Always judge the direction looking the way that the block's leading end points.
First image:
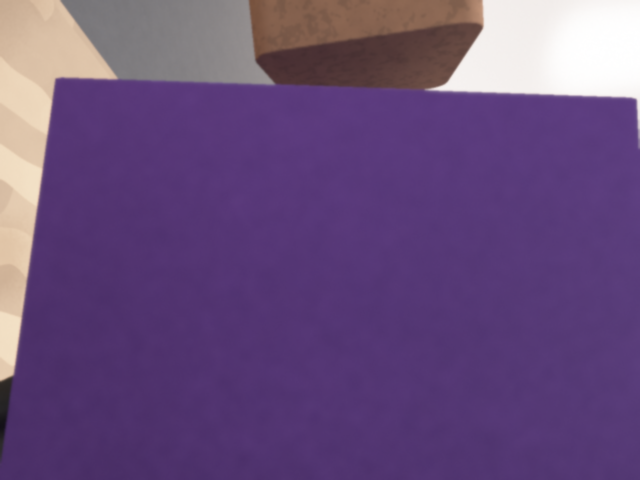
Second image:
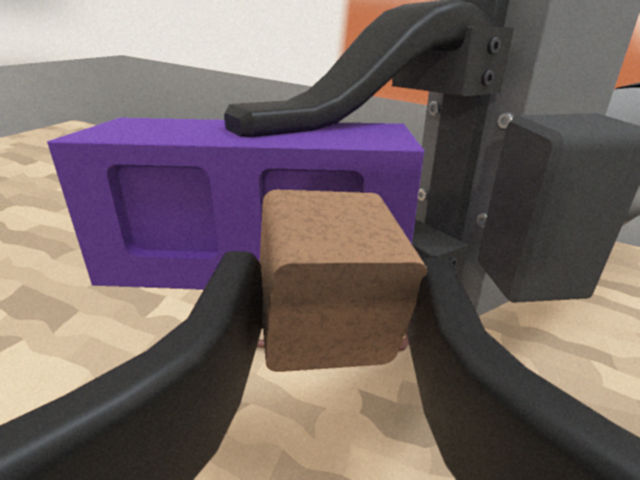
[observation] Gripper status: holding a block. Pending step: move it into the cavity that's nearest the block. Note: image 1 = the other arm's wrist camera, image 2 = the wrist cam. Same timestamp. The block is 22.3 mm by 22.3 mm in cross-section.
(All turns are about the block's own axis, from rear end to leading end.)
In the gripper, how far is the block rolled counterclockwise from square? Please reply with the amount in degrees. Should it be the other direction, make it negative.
-7.6

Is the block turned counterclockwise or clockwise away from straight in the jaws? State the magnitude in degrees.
Clockwise, 7.6 deg
